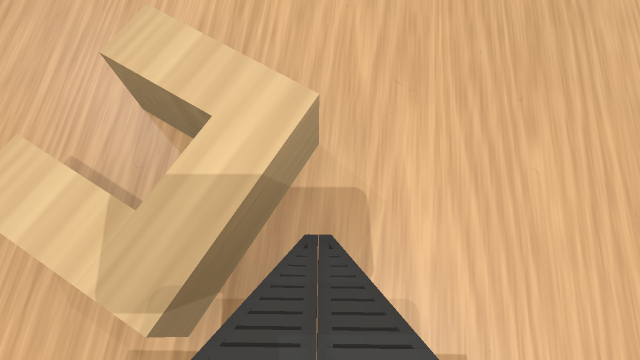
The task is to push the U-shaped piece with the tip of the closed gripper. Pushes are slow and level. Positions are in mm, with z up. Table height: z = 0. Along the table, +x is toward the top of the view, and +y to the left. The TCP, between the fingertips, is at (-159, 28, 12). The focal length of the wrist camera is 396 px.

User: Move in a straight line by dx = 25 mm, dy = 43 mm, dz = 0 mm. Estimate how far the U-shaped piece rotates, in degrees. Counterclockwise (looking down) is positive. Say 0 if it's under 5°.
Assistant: 0

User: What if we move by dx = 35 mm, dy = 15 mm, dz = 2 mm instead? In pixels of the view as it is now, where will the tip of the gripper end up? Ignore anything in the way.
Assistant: (270, 147)

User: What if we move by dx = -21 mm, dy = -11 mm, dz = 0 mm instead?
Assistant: (358, 333)

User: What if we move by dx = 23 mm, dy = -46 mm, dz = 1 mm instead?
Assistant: (464, 185)
